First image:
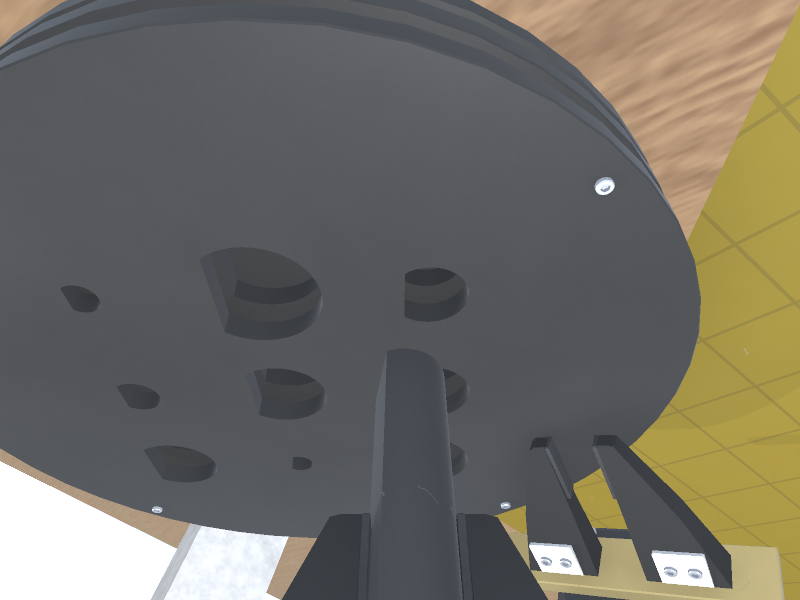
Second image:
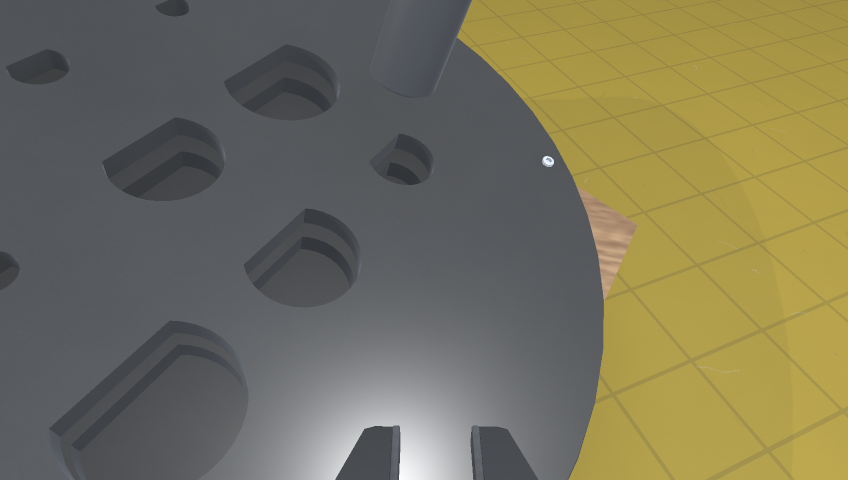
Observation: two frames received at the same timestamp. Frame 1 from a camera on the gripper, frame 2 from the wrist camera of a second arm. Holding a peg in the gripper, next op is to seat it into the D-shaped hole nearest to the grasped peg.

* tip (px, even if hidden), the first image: (403, 376)
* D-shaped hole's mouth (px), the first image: (429, 295)
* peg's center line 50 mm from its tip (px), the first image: (404, 581)
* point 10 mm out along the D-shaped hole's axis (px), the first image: (430, 324)
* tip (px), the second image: (401, 79)
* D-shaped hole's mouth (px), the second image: (401, 158)
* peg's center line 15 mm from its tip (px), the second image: (419, 27)
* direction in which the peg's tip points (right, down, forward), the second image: [-0.34, 0.67, 0.66]
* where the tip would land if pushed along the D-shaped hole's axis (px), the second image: (382, 145)
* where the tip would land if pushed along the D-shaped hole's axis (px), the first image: (402, 296)
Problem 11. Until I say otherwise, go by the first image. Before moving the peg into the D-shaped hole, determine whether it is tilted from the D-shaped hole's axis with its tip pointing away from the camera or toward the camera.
away
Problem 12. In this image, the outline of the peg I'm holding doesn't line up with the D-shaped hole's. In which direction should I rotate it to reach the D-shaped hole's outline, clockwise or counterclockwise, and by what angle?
Counterclockwise, 11°.
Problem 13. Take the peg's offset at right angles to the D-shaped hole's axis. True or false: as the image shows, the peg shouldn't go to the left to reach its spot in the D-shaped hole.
True
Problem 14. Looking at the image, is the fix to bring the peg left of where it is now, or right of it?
The fix is to bring it right.
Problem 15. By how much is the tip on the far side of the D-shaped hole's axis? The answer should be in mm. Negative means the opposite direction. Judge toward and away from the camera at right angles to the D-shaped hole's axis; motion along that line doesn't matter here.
-0.4
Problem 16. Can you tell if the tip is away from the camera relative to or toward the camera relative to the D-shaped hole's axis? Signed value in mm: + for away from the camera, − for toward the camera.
-0.4
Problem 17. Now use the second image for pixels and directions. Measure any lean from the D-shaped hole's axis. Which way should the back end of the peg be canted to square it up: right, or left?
It should be canted left.
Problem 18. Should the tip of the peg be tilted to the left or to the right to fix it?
The tip should be tilted to the right.
